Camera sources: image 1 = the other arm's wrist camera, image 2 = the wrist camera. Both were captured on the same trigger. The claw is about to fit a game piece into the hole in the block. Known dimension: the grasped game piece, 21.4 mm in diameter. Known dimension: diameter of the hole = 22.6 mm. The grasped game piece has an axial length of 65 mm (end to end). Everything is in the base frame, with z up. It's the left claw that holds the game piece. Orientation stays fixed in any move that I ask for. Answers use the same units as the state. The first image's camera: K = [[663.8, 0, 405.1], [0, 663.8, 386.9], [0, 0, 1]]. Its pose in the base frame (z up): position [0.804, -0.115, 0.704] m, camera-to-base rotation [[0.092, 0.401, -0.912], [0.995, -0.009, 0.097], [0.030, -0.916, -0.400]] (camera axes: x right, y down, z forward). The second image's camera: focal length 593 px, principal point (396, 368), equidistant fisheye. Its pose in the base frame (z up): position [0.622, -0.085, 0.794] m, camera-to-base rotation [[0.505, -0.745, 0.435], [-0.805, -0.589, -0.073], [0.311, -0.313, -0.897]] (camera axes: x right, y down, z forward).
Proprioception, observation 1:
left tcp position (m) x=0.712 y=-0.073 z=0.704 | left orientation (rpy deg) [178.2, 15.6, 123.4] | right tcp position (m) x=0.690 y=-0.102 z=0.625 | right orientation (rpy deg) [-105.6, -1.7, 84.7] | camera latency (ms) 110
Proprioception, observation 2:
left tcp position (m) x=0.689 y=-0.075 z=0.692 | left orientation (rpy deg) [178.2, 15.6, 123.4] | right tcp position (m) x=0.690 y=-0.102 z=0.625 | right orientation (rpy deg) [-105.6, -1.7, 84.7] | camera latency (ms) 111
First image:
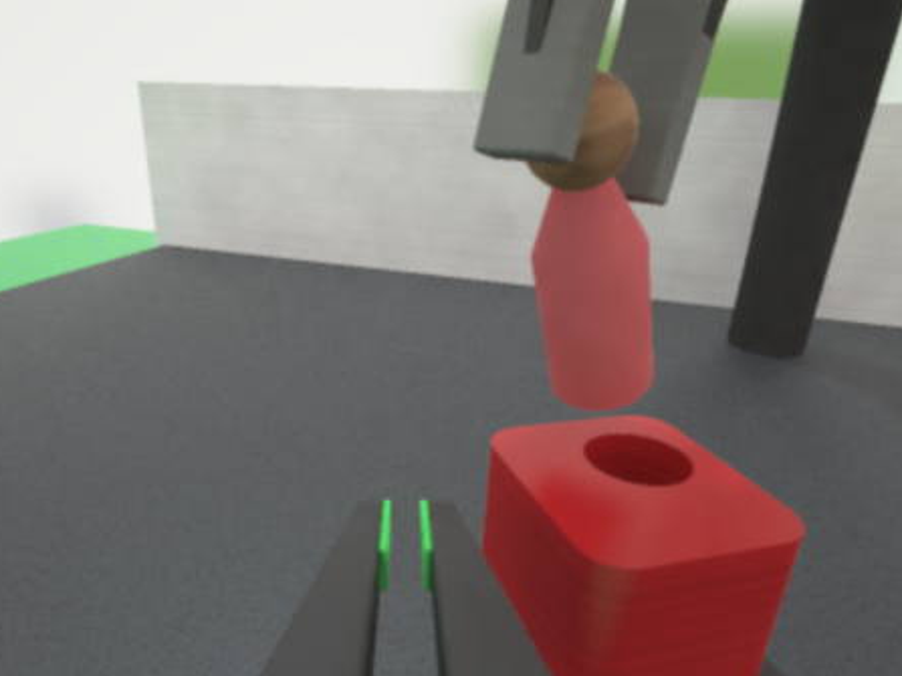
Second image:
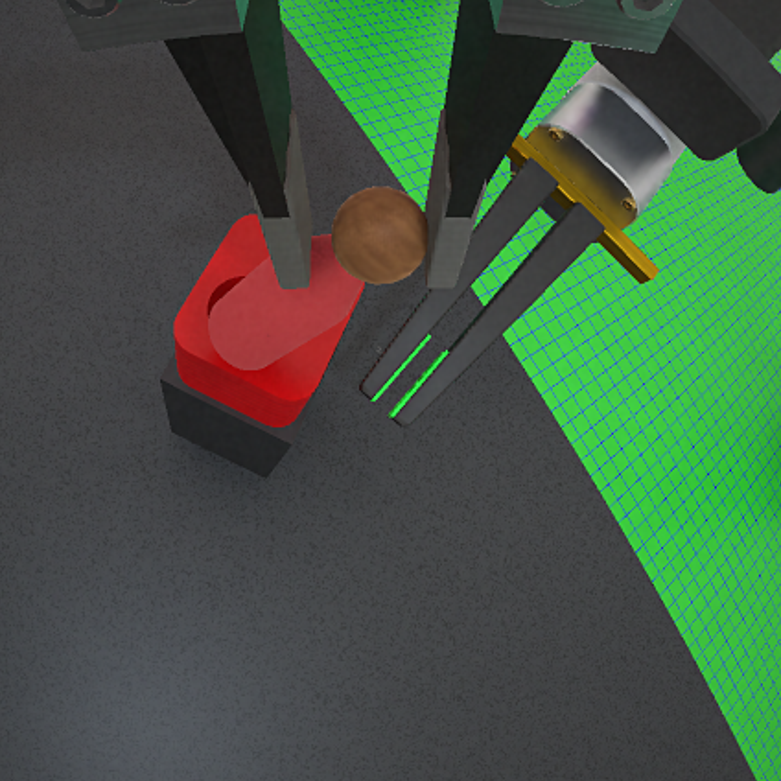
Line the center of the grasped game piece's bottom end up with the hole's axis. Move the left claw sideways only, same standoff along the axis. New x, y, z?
x=0.700 y=-0.069 z=0.692
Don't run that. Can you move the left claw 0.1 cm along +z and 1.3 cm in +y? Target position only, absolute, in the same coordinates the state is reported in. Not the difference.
x=0.689 y=-0.062 z=0.693
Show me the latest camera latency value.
111 ms
